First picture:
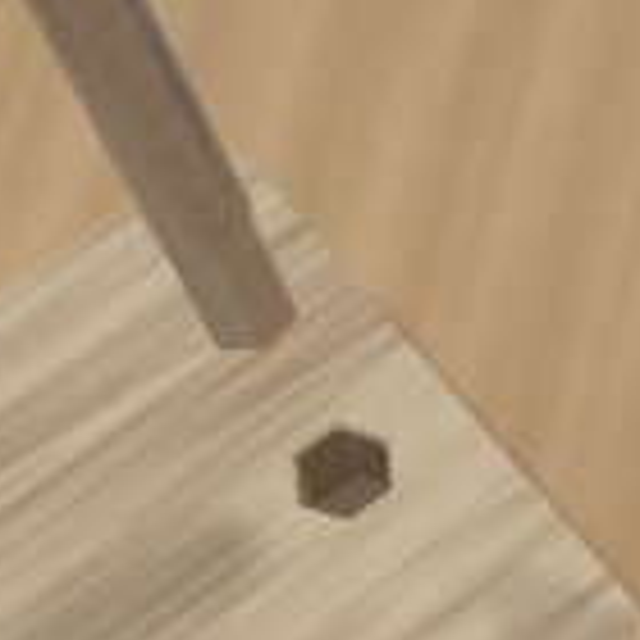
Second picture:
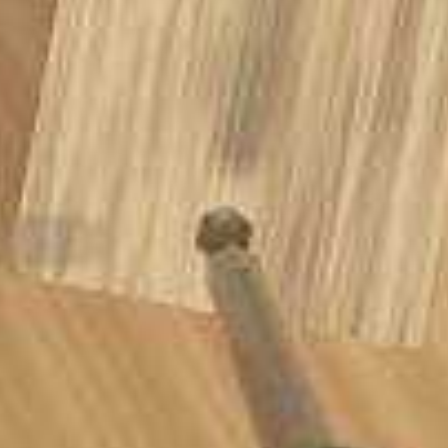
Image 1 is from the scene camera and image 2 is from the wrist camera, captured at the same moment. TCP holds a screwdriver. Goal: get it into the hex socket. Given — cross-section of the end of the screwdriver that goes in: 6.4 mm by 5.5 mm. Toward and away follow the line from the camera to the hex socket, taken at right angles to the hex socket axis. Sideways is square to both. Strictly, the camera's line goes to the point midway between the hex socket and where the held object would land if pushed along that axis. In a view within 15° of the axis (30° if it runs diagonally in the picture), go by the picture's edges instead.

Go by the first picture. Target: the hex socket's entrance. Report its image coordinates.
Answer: (342, 472)
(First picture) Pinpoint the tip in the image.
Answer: (254, 318)
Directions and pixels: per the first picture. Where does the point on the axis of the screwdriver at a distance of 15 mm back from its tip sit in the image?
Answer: (176, 171)
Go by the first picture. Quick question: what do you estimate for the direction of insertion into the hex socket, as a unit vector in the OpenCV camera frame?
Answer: [0.00, 0.40, 0.92]
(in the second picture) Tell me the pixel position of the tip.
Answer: (231, 270)
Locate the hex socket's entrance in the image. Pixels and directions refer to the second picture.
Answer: (222, 235)
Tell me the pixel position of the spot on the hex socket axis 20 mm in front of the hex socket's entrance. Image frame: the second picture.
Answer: (202, 273)
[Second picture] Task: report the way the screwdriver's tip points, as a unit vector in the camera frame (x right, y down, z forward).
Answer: [-0.18, -0.05, 0.98]
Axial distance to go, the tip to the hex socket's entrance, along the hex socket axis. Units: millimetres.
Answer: 18.6 mm
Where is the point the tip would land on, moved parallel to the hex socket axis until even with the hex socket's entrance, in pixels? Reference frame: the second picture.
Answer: (248, 235)
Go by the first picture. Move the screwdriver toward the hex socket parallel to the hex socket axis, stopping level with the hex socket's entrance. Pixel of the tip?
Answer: (309, 447)
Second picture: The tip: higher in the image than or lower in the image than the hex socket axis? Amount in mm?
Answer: 0.1 mm higher
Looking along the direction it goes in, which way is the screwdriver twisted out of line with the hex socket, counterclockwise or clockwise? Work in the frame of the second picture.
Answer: It's twisted 11° counterclockwise out of line.
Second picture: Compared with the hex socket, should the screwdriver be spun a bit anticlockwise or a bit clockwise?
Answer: clockwise
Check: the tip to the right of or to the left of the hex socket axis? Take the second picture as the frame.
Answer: right
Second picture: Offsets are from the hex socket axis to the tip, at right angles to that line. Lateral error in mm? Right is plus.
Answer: 3.0 mm
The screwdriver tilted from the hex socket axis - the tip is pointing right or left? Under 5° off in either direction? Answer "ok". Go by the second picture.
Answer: left
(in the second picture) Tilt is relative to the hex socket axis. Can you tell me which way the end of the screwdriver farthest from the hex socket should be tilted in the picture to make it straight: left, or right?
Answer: Left
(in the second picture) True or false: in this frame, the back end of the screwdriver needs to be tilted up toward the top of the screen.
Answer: True
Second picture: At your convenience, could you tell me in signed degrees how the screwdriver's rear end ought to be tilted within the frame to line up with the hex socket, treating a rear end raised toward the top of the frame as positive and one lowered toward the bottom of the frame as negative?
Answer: +2°
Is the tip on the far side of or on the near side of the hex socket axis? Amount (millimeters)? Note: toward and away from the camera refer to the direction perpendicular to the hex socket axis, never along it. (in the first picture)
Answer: 2.7 mm to the far side
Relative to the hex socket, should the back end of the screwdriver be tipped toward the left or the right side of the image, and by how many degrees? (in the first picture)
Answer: Toward the right side, 3 degrees
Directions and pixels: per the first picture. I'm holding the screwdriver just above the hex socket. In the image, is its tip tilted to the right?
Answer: Yes
